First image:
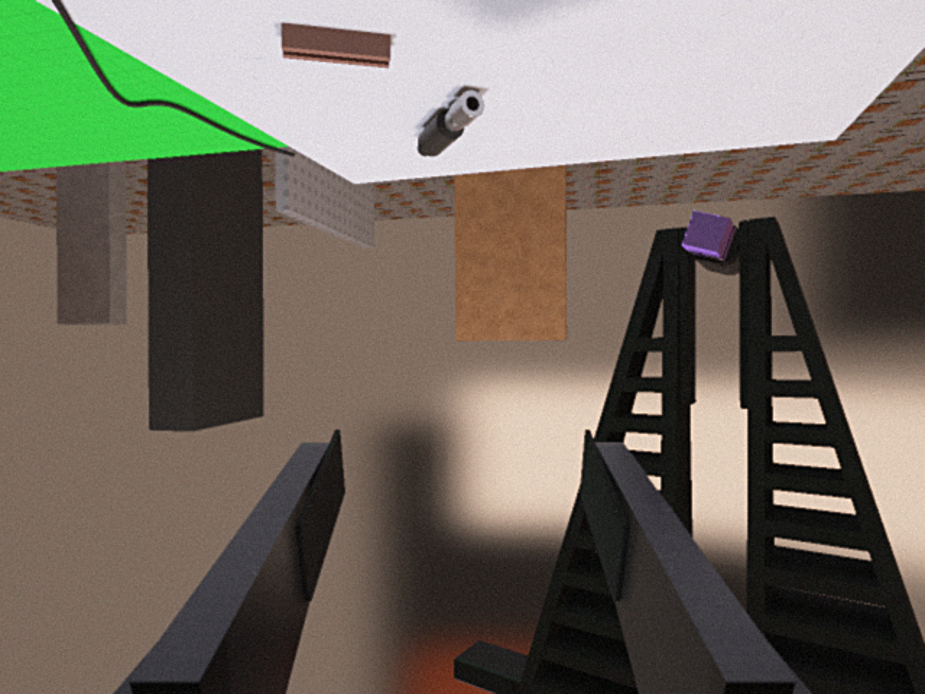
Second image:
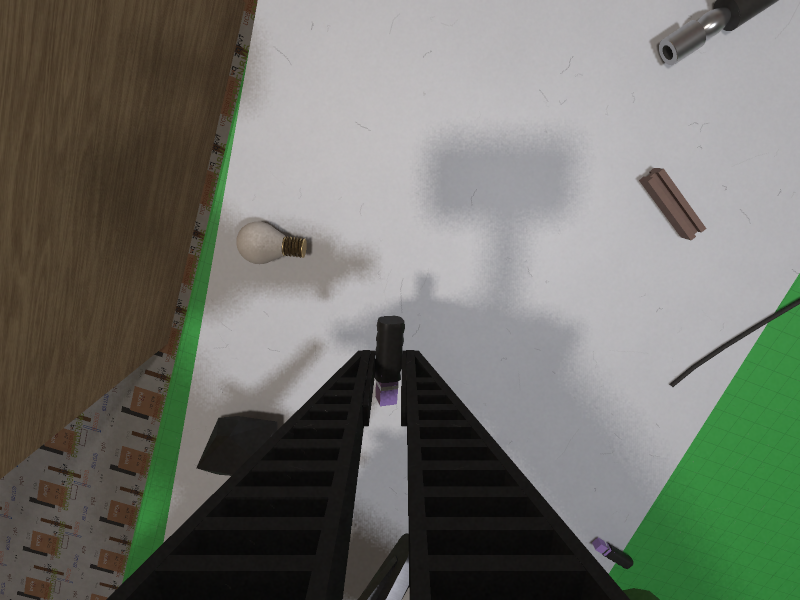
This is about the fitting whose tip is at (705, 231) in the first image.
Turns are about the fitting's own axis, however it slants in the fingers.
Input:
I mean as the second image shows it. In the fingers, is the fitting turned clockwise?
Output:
no
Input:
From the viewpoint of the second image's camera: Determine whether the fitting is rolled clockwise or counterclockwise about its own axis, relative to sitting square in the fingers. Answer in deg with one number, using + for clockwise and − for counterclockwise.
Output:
-19
